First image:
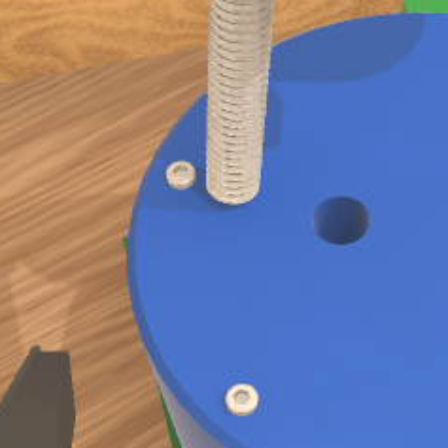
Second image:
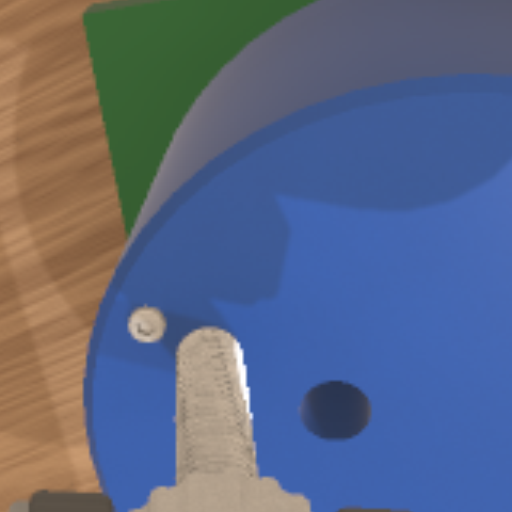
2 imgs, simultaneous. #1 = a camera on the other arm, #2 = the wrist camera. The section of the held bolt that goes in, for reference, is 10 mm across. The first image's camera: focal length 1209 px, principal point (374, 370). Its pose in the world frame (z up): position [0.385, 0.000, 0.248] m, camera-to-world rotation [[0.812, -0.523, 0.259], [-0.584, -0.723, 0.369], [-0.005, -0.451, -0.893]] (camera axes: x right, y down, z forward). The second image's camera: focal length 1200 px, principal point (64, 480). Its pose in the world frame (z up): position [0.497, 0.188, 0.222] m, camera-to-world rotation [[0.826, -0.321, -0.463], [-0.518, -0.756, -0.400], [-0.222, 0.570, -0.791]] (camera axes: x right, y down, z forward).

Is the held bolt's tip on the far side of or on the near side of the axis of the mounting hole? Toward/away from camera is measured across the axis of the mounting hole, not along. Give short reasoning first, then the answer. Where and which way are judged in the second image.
The second image: tip at (208, 357), mounting hole at (335, 411)
The first image: tip at (232, 185), mounting hole at (341, 220)
Let g be the gap along the axis, d the offset away from the second image's camera, and s the offset to the right in the second image
s ≈ -19.5 mm
In the second image it looks -6.7 mm out along the axis: 0.53 g + 0.85 d + 0.09 s = -6.7
In the first image it looks 7.3 mm out along the axis: 0.56 g - 0.83 d - 0.03 s = 7.3
Solving: g = 1.8 mm, d = -6.9 mm
Answer: Near side
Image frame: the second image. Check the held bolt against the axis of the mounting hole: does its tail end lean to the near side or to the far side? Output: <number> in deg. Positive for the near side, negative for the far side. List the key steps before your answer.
Tip at (208, 357)
30 mm back along its center line: (215, 454)
If it were straight, that would be at (179, 472)
The difference has a component of 21.7 px to the near side
At about 6.52 px/mm, that's 21.7 / 6.52 = 3.3 mm
Its tail end leans asin(3.3 / 30) = 6° that way, so its tip points to the far side
Answer: 6
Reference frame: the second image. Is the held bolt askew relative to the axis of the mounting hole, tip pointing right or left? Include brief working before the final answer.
Tip at (208, 357)
30 mm back along its center line: (215, 454)
If it were straight, that would be at (179, 472)
The difference has a component of 33.2 px right
At about 7.98 px/mm, that's 33.2 / 7.98 = 4.2 mm
Its tail end leans asin(4.2 / 30) = 8° that way, so its tip points left
Answer: Left
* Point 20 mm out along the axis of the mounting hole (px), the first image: (337, 152)
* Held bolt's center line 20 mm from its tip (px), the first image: (236, 104)
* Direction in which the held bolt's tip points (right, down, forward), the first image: [-0.13, 0.55, 0.83]
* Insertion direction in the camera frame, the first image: [0.01, 0.45, 0.89]
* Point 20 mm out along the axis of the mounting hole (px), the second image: (328, 488)
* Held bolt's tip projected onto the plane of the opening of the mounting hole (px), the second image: (210, 351)
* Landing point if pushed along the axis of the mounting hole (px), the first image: (233, 190)
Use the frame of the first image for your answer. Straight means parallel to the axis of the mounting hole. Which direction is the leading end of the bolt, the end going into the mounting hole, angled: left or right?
left
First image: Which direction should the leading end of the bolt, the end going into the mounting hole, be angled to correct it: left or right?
right
